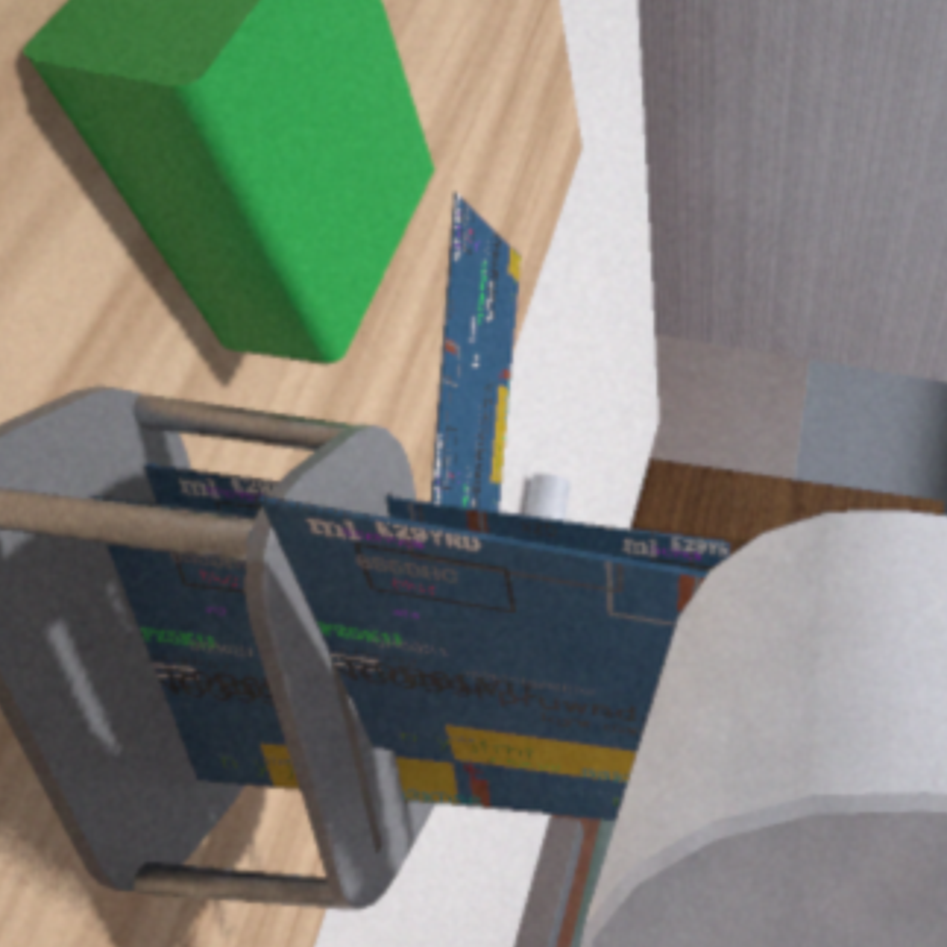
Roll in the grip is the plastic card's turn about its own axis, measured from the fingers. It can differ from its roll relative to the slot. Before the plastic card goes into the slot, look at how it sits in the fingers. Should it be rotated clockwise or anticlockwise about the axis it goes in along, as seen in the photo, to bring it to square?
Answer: It should be rotated clockwise.
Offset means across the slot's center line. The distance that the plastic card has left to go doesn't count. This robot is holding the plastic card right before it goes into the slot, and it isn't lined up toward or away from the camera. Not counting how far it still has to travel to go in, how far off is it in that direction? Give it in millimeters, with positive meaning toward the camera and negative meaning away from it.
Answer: +14.5 mm
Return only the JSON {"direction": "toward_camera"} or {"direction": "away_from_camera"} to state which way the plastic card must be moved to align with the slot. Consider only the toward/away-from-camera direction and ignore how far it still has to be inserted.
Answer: {"direction": "away_from_camera"}
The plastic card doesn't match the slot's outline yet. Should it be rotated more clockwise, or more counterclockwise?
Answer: It should be rotated more clockwise.
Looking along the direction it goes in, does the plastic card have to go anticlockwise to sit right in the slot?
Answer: No
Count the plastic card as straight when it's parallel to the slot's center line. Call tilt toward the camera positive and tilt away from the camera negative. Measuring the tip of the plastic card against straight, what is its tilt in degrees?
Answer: +2°
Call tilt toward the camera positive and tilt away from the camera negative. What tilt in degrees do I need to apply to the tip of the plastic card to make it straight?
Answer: -2°
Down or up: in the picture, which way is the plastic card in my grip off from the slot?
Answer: up
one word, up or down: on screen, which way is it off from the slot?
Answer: up
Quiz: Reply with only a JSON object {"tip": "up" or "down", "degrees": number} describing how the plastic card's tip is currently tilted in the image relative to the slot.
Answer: {"tip": "up", "degrees": 2}
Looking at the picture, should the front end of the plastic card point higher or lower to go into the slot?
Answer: lower
